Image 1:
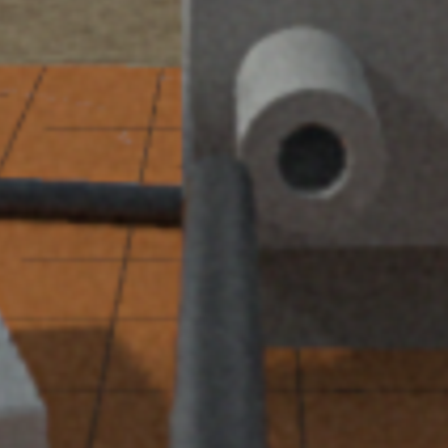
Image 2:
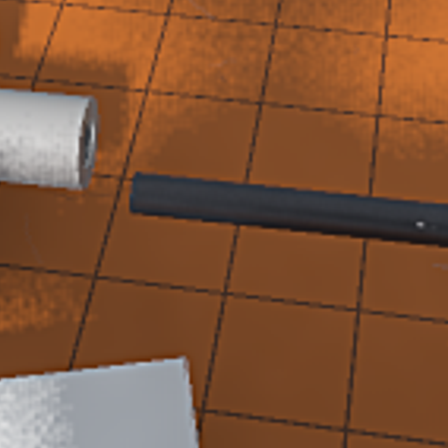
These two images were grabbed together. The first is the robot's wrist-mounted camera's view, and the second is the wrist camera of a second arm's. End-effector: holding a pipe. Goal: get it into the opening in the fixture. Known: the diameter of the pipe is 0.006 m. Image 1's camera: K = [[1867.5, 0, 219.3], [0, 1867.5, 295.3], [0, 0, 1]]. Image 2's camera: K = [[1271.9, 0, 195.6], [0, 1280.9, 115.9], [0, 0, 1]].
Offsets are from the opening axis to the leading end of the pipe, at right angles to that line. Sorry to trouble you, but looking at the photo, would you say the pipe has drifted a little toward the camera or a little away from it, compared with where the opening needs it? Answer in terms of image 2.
toward
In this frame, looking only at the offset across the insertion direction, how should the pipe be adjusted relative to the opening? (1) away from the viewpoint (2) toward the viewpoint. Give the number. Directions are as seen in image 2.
1
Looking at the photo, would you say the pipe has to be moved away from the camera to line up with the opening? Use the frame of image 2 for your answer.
Yes
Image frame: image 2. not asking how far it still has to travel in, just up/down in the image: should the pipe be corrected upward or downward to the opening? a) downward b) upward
b
